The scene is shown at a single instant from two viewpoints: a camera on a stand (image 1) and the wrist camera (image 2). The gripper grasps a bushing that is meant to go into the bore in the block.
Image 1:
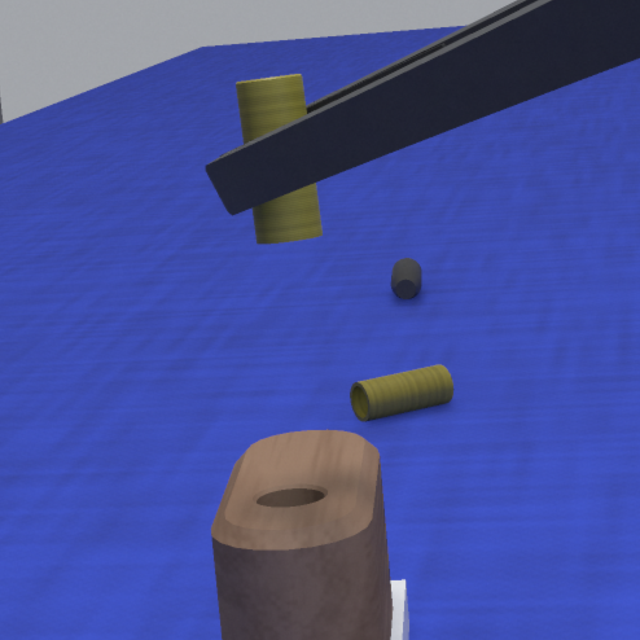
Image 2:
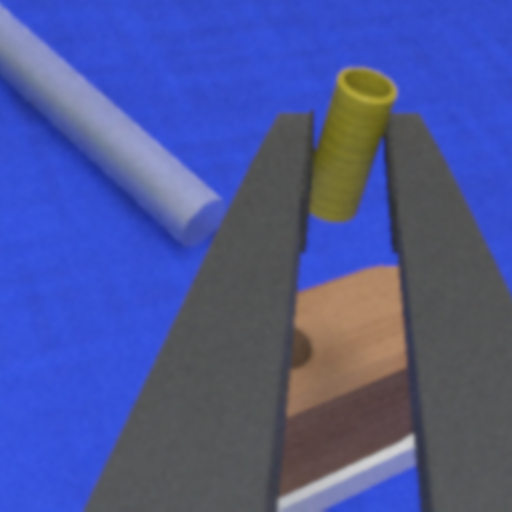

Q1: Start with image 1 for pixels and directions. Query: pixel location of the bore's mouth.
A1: (290, 495)

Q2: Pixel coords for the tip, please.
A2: (289, 239)

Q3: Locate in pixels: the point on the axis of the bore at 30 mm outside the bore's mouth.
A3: (269, 270)

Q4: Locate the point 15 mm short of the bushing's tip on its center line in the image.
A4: (274, 121)

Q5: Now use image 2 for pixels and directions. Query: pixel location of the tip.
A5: (329, 203)

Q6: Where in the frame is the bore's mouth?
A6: (285, 344)

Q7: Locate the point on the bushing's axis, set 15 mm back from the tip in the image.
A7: (357, 117)

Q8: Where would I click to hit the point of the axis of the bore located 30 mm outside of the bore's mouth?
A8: (324, 206)

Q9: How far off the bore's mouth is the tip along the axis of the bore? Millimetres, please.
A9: 34 mm

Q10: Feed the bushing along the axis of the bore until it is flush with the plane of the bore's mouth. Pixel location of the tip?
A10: (283, 363)

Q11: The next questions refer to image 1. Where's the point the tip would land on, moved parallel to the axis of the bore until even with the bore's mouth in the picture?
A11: (313, 499)

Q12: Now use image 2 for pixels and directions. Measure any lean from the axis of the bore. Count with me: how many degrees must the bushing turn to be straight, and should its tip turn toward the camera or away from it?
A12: 5.2 degrees, away from the camera.

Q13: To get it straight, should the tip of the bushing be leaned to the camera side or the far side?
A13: Lean it 5.2° to the far side.

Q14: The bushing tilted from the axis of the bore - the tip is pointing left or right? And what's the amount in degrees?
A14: Left, 1.5°

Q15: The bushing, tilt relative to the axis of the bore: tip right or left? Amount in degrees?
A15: Left, 1.5°

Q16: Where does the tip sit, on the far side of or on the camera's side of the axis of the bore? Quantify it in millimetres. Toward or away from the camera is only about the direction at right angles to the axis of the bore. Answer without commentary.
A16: Camera's side, 4 mm

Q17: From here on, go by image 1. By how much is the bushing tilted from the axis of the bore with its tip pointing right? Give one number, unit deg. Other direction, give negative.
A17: 2.2

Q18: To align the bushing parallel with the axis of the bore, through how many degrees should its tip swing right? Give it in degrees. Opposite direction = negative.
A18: -2.2
